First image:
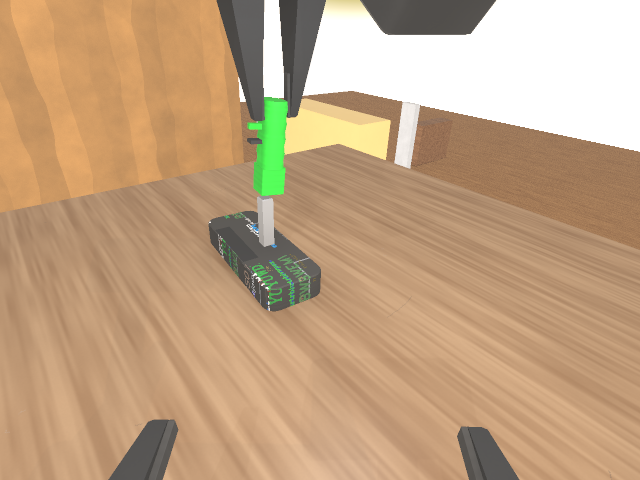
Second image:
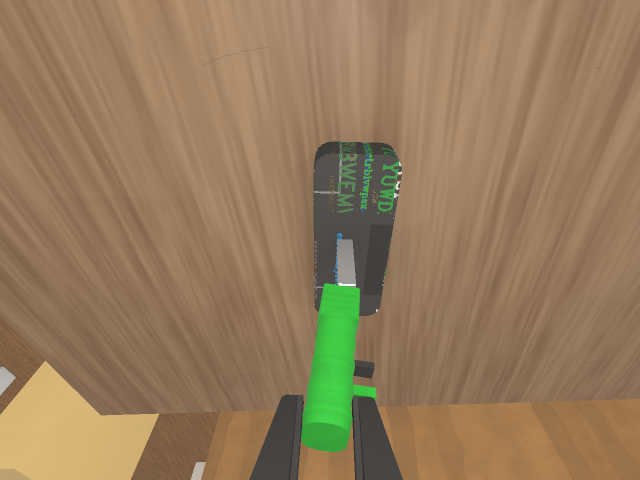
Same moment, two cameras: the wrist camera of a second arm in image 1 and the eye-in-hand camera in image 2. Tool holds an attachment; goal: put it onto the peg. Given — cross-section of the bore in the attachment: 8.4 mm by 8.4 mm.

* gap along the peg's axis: 3 mm
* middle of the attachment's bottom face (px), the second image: (340, 298)
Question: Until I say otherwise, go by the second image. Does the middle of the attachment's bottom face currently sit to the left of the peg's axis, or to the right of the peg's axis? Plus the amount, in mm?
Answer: left, 3 mm
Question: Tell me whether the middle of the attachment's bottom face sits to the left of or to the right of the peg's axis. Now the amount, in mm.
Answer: left, 3 mm
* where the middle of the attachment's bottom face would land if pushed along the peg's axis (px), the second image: (340, 292)
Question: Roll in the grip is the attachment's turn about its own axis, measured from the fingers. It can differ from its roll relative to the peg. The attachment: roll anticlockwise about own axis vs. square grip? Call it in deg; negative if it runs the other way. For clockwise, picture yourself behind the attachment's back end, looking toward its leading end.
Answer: -4.1
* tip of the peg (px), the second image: (346, 291)
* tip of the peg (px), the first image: (265, 197)
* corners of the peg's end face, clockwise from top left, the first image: (258, 196), (267, 194), (271, 198), (262, 200)
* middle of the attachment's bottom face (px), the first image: (268, 191)
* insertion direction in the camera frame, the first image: [-0.04, 0.87, 0.50]
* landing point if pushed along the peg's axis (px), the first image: (268, 195)
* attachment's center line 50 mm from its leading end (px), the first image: (272, 111)
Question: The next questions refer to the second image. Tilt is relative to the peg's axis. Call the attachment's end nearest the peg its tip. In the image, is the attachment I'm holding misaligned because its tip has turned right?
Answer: Yes
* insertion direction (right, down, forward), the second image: [0.01, -0.59, 0.81]
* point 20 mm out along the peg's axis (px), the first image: (263, 167)
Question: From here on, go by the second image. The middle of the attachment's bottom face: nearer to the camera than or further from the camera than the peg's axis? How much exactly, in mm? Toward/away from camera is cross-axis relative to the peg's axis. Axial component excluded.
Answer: further, 1 mm
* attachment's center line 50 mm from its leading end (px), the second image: (327, 414)
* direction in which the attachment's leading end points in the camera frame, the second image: [0.11, -0.58, 0.81]
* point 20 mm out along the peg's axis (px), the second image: (348, 327)
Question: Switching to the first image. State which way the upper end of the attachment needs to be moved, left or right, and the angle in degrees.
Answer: Left, 4.9 degrees
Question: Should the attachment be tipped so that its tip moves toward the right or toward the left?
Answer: Its tip should move toward the right.
